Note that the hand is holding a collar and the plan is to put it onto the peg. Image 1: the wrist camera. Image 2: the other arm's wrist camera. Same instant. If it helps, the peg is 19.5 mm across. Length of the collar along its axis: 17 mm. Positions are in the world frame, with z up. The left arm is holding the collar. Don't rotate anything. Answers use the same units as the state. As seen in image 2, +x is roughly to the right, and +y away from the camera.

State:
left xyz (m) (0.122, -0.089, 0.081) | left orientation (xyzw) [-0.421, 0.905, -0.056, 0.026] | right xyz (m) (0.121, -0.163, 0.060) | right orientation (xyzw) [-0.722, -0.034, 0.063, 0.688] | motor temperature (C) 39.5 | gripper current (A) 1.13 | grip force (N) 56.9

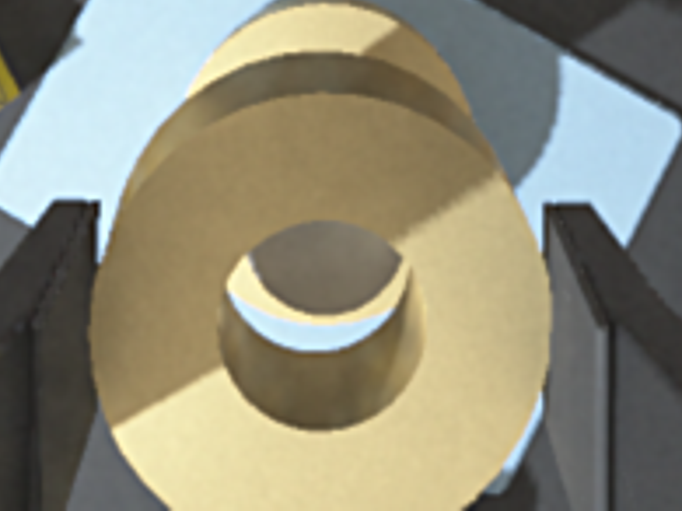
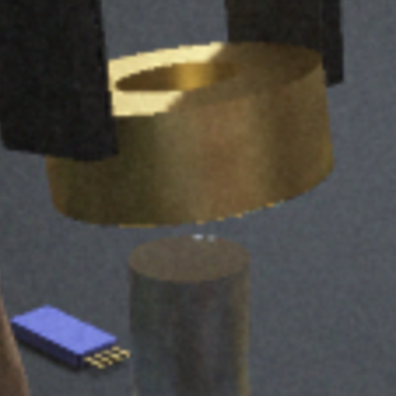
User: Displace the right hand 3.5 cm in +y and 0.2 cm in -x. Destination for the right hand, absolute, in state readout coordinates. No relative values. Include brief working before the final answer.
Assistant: Now at (0.121, -0.163, 0.060)
Move by (-0.002, 0.035, 0.000)
x: 0.121 - 0.002 = 0.119
y: -0.163 + 0.035 = -0.128
z: 0.060 + 0.000 = 0.060
=> (0.119, -0.128, 0.060)
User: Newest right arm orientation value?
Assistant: [-0.722, -0.034, 0.063, 0.688]
